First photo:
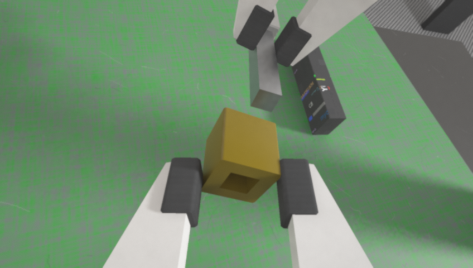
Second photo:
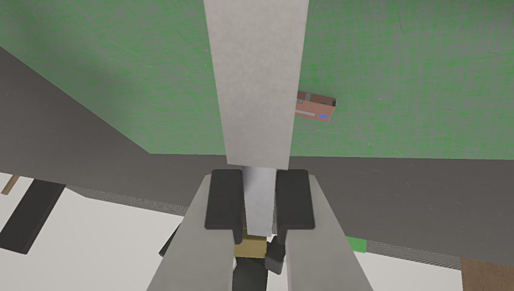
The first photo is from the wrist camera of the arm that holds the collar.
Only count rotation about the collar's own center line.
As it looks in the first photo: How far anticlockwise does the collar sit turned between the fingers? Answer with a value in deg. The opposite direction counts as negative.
-24

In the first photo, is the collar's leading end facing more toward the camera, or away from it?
away

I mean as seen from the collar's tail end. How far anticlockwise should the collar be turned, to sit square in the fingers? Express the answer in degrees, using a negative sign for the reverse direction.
24

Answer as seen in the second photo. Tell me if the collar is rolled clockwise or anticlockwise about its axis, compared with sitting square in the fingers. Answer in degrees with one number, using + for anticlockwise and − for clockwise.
24
